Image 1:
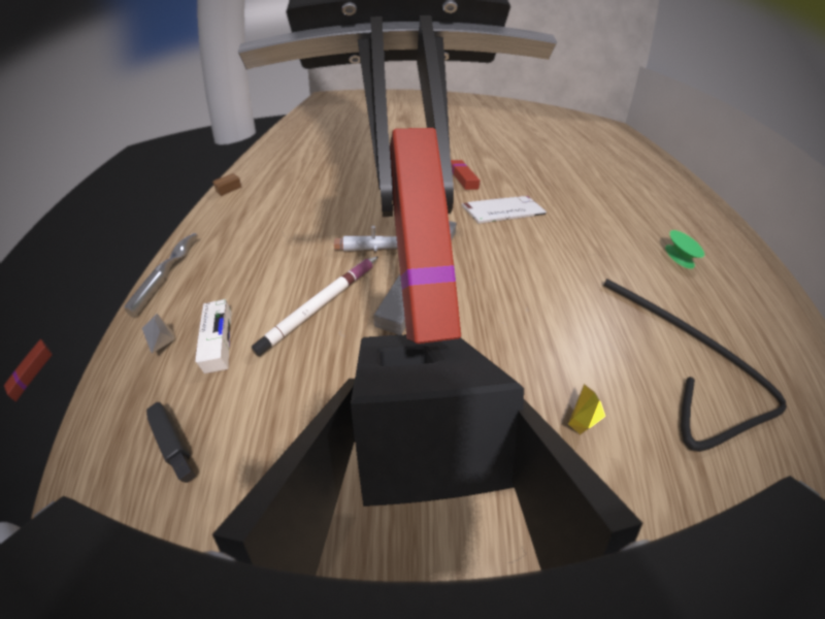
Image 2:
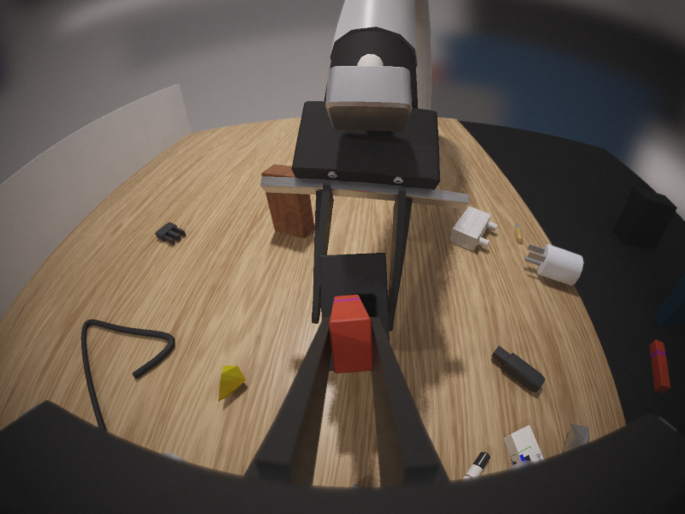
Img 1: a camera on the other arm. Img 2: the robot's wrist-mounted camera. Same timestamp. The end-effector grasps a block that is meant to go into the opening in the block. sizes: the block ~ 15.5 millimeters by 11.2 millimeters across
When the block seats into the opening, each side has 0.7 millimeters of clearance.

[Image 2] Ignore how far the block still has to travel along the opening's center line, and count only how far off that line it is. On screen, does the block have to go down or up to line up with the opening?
Down
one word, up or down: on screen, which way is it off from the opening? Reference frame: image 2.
up
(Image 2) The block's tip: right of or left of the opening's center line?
left
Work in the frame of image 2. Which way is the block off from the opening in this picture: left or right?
left
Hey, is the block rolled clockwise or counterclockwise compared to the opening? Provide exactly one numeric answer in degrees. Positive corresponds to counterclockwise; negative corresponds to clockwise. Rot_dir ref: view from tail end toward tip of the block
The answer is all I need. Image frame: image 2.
2
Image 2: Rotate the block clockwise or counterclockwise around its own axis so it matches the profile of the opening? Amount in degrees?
clockwise, 2°
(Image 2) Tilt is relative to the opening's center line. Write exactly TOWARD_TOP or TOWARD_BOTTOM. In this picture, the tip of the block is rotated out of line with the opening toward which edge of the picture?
TOWARD_TOP
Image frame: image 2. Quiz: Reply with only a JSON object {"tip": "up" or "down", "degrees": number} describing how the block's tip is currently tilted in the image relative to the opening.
{"tip": "up", "degrees": 7}
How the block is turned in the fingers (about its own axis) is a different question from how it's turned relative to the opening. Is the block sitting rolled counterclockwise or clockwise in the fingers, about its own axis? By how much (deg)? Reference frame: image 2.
counterclockwise, 5°
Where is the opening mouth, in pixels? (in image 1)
(405, 354)
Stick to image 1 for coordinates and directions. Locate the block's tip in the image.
(432, 338)
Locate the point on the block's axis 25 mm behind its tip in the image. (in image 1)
(422, 239)
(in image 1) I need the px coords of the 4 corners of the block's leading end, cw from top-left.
(408, 339), (445, 334), (460, 338), (416, 343)
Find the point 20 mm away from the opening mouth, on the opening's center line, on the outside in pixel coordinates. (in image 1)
(401, 274)
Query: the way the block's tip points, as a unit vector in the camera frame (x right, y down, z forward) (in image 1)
[0.10, 0.99, 0.00]
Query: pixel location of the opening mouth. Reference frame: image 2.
(362, 313)
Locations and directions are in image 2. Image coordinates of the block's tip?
(347, 312)
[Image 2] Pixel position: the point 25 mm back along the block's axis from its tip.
(349, 324)
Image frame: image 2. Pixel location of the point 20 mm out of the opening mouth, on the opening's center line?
(364, 316)
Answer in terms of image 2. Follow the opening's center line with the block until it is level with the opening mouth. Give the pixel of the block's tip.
(348, 311)
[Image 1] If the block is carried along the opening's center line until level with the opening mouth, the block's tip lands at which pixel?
(432, 353)
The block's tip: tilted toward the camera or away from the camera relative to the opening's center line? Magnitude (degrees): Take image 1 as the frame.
toward, 7°
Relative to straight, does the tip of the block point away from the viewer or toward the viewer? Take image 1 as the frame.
toward
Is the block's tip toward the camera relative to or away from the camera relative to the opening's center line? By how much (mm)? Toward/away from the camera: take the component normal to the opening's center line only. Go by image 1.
toward, 0.1 mm
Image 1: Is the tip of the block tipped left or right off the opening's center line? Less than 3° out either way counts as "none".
right
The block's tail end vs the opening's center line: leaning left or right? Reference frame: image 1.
left
